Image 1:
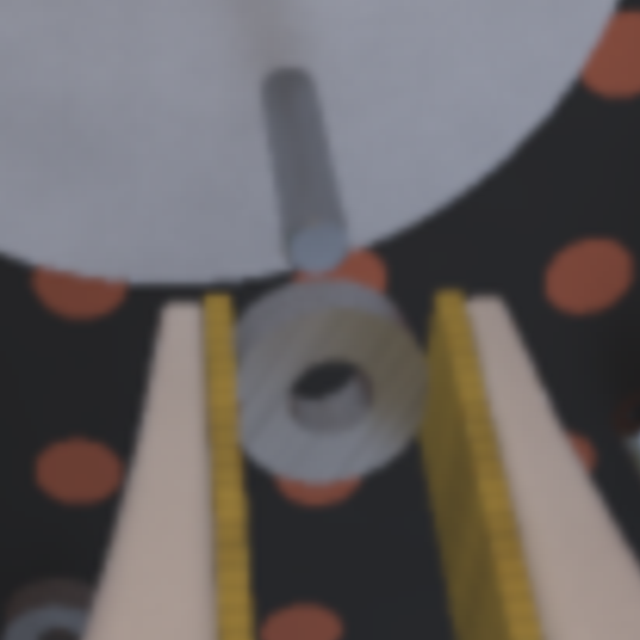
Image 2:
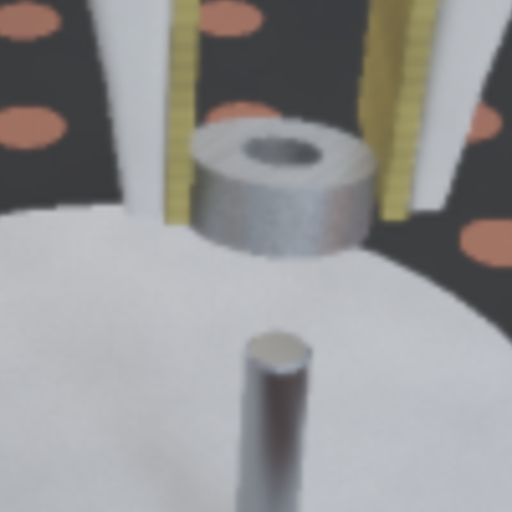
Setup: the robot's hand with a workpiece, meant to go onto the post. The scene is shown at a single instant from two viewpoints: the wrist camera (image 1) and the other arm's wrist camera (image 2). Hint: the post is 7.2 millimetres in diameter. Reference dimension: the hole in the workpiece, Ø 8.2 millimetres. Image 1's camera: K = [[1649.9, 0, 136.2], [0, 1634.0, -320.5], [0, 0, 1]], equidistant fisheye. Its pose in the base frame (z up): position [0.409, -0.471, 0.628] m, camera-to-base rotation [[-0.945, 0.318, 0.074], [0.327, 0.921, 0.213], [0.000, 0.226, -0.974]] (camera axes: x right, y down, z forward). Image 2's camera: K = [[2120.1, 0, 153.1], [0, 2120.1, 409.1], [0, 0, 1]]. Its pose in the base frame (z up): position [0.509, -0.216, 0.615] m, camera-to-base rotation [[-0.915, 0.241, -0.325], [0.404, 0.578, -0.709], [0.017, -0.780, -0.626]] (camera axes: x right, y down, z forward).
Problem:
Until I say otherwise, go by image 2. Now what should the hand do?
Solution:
Swing the workpiece's rear end 3° left and 11° to the near side, pivoting on its leading end. Move the workpiece 0.12 cm right and 0.25 cm to the far side. Then push it straight on.
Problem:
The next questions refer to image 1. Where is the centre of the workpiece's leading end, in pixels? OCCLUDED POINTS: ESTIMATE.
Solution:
(316, 363)
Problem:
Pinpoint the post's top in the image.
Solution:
(317, 249)
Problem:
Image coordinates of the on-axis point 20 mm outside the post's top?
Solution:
(337, 359)
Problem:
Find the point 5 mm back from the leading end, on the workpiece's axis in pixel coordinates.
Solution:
(326, 386)
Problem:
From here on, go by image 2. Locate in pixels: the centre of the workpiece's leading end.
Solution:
(274, 221)
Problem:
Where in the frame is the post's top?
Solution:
(278, 348)
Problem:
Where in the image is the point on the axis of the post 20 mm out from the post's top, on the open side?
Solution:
(288, 188)
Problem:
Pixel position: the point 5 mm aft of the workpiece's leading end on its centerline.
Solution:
(279, 175)
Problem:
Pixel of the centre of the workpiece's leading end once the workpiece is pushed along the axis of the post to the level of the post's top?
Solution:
(265, 361)
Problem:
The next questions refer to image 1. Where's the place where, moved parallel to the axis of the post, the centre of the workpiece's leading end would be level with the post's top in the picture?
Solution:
(301, 266)
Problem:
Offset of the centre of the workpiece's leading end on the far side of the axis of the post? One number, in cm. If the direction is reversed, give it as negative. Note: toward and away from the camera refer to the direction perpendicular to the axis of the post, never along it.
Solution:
0.19
